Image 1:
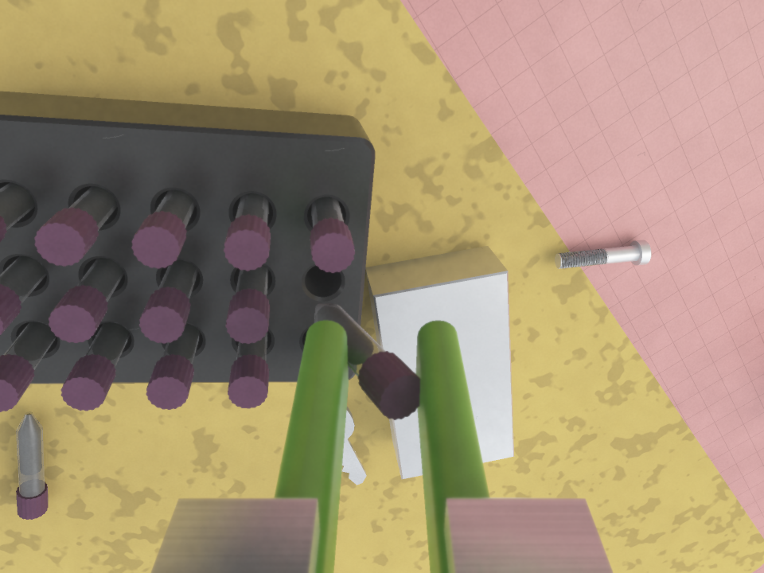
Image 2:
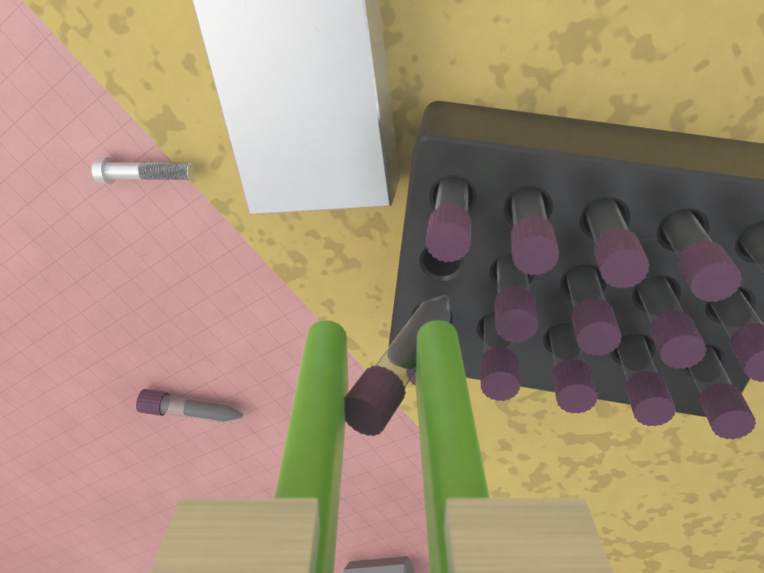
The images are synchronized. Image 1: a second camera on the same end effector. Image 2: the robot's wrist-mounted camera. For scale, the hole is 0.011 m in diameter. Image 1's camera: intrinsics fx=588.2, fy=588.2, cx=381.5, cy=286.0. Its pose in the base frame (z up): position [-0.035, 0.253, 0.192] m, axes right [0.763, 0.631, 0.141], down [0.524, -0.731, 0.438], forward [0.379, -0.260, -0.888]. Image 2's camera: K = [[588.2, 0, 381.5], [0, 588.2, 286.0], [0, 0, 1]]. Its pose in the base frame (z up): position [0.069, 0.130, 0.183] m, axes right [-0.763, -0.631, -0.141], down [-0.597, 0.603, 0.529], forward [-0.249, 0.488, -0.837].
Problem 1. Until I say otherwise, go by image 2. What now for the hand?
Tilt the gripped sample tube's back end 18.5° right and 2.9° to the near side, pivoting on its leading end. Move the gripped sample tube 2.1 mm left and 1.0 mm to the near side. Then slide it straight in.
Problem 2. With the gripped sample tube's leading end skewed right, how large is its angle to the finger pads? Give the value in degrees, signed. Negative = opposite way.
26.7
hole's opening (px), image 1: [323, 282]
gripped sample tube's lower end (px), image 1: [319, 307]
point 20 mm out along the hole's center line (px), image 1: [327, 314]
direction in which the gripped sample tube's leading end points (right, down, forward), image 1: [-0.45, -0.36, 0.82]
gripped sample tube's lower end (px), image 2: [445, 298]
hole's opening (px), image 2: [441, 261]
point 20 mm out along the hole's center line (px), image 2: [437, 299]
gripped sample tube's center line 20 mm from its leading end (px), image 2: [414, 341]
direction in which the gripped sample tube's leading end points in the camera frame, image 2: [0.45, -0.51, 0.73]
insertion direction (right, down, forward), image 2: [0.14, -0.53, 0.84]
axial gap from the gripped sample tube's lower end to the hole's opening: 17.5 mm
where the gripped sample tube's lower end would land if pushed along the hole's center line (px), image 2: [448, 265]
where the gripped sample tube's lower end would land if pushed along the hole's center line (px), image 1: [316, 279]
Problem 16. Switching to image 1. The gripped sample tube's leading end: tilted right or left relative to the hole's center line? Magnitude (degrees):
18.7° left
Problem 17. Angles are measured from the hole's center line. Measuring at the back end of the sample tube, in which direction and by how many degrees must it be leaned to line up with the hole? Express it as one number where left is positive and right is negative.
+18.7°
